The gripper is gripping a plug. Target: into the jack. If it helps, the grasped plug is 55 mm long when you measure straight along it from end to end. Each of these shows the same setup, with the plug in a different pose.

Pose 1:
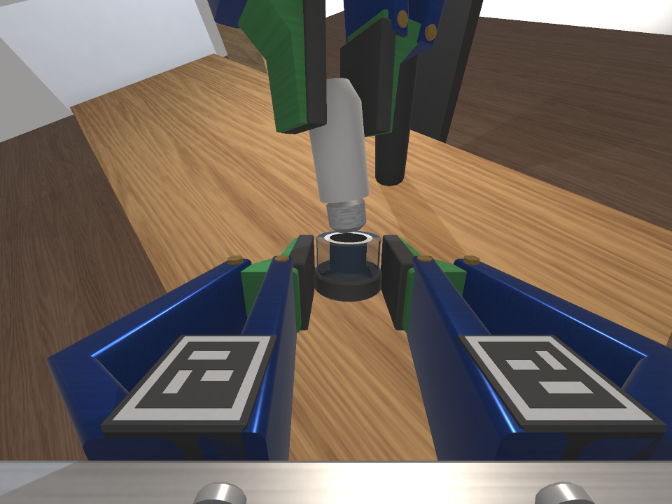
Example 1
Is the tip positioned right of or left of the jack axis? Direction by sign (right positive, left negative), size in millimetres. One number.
0
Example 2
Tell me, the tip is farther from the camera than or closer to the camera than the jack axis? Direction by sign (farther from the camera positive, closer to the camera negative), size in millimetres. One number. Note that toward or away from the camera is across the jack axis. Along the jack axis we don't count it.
0
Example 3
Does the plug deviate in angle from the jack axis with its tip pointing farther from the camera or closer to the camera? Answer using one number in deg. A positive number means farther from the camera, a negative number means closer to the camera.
+4
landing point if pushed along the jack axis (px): [348, 237]

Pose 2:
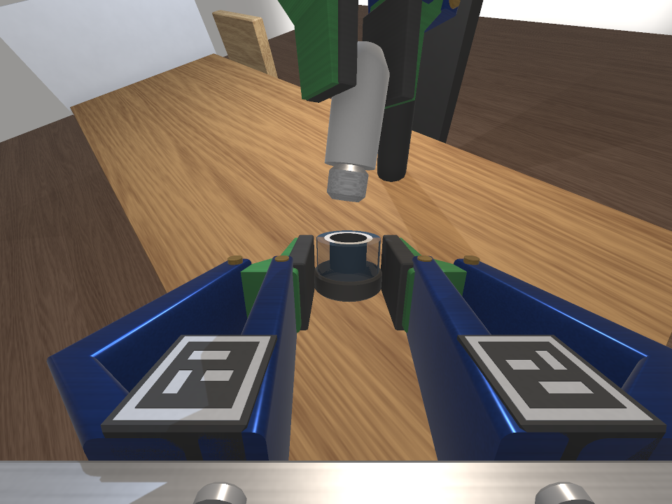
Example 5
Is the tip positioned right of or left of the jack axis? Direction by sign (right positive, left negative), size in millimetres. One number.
-2
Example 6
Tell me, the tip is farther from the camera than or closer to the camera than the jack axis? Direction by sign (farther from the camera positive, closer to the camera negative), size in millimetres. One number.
0
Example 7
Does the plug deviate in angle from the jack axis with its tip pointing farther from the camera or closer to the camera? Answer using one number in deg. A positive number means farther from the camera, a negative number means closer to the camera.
-5
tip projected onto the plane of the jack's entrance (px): [344, 237]

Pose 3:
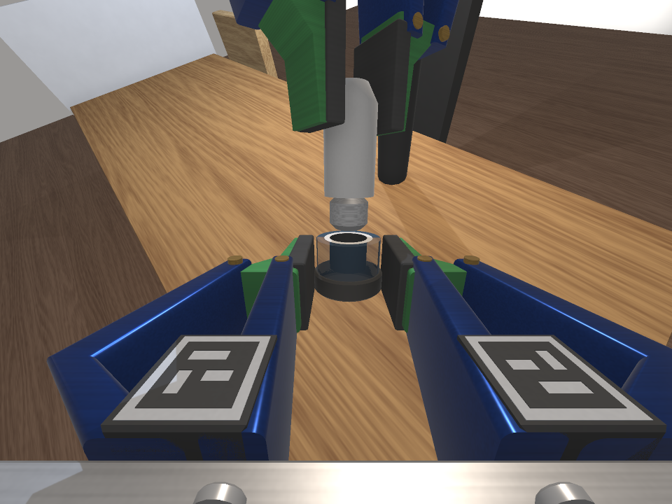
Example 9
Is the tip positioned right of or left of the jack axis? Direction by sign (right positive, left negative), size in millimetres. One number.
0
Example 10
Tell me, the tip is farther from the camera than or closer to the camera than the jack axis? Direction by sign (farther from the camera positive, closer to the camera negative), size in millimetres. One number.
0
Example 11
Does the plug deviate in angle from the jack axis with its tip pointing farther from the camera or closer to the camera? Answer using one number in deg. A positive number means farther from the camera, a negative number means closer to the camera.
0
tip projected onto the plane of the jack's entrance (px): [348, 237]

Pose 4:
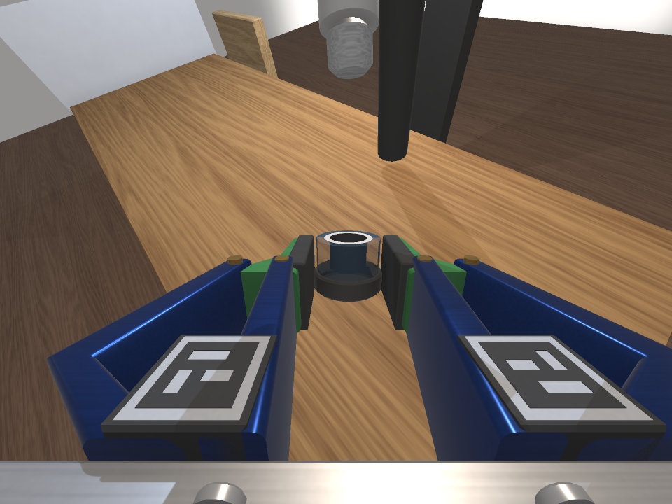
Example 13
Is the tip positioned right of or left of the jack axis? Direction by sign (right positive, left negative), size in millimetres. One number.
0
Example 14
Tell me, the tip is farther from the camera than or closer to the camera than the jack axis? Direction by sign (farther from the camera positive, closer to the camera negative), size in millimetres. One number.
0
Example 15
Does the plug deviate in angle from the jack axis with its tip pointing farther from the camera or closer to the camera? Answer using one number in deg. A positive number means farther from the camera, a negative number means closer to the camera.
-1
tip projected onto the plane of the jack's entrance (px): [348, 237]

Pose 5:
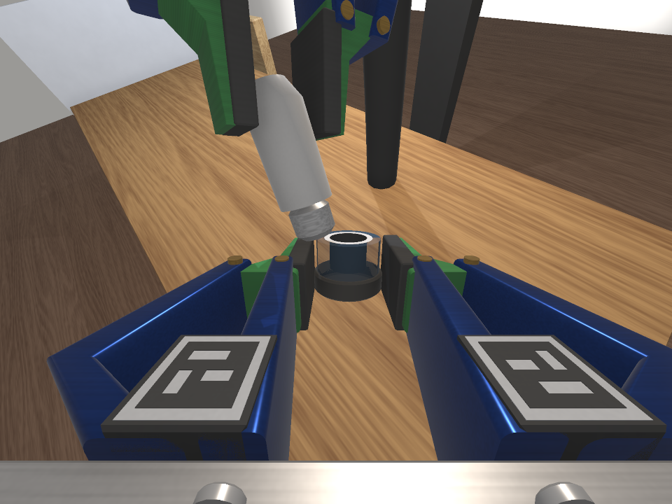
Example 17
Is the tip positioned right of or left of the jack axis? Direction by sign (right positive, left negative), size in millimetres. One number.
-13
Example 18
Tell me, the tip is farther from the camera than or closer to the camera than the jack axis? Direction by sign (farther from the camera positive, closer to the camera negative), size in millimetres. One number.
-9
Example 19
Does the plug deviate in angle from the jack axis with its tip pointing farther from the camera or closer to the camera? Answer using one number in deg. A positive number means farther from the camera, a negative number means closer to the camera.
+3
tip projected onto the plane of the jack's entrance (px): [317, 243]

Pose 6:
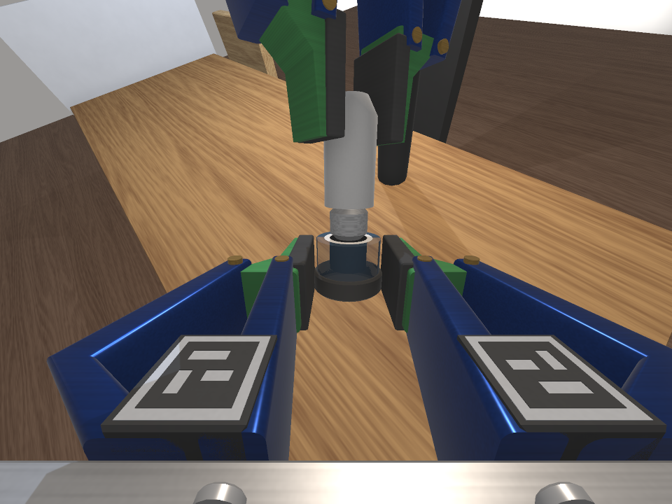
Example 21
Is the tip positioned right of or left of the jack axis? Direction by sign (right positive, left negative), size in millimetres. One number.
0
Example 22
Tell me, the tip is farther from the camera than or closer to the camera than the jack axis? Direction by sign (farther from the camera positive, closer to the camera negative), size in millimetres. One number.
0
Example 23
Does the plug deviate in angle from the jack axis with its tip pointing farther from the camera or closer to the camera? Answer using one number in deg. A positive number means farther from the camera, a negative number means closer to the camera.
0
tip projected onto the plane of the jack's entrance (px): [348, 237]

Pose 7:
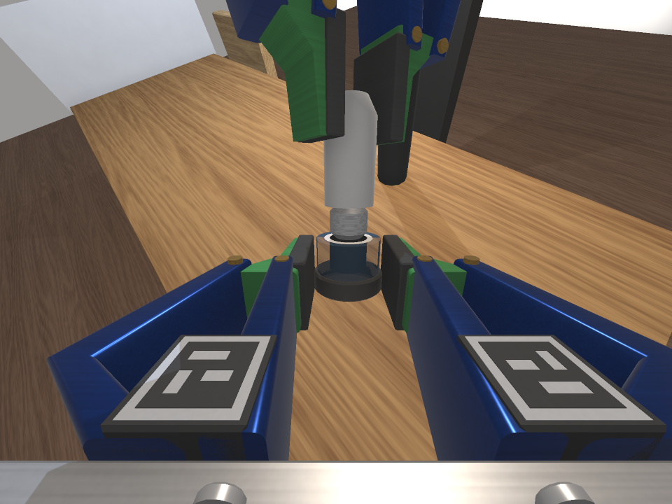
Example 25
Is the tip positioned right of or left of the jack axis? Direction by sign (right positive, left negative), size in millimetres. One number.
0
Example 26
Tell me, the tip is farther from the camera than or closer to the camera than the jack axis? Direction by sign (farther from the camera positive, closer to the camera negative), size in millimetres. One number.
0
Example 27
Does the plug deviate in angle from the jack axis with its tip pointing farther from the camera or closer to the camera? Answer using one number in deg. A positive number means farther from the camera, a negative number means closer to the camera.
0
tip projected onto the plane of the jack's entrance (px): [348, 237]

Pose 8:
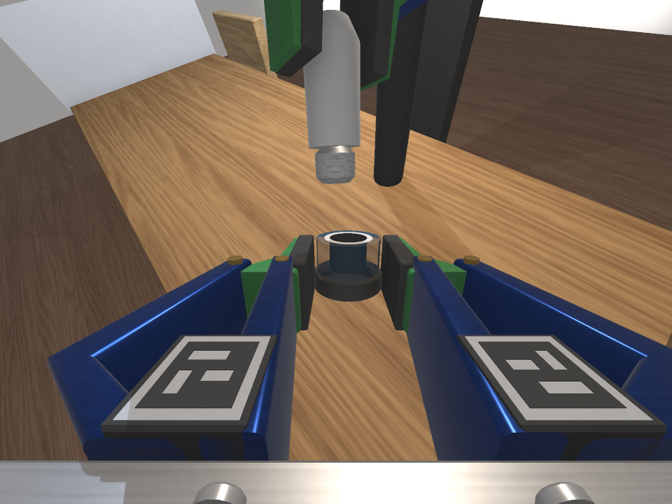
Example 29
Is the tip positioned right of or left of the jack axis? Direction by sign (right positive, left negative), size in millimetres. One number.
-6
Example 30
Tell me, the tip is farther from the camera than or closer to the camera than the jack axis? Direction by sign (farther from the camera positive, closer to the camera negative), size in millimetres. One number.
+2
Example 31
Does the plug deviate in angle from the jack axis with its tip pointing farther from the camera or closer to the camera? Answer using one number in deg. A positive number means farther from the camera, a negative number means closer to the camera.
+1
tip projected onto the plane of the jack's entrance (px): [335, 236]
